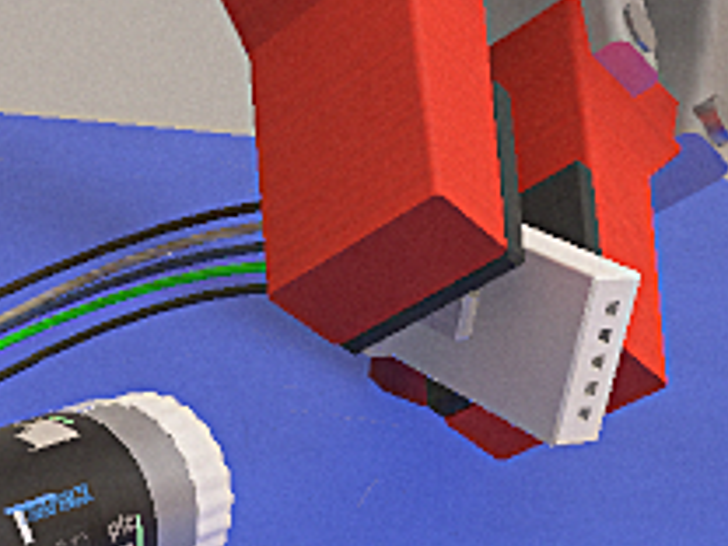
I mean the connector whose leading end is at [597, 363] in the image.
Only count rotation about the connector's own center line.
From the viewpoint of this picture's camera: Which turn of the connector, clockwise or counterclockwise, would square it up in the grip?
clockwise
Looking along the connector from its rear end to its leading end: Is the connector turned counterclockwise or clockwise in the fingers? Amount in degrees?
clockwise, 31 degrees
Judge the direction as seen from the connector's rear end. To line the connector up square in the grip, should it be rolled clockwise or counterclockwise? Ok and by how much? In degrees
counterclockwise, 31 degrees
